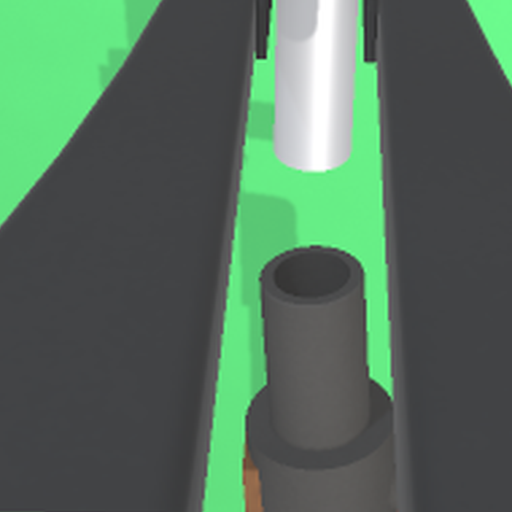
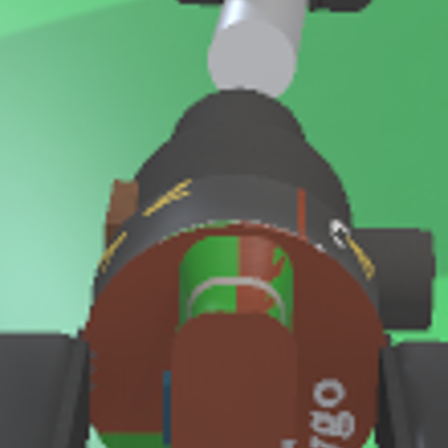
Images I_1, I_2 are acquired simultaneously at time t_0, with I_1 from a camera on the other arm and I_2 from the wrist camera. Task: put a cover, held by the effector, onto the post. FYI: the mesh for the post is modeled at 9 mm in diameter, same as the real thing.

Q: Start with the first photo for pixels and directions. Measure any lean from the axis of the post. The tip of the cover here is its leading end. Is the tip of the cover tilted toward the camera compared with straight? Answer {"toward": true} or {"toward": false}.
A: {"toward": false}
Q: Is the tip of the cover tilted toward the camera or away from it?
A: away
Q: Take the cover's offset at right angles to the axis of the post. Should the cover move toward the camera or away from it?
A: toward
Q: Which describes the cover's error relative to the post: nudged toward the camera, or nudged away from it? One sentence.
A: It's nudged away from the camera.
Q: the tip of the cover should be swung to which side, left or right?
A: right
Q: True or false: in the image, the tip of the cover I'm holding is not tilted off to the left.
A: False
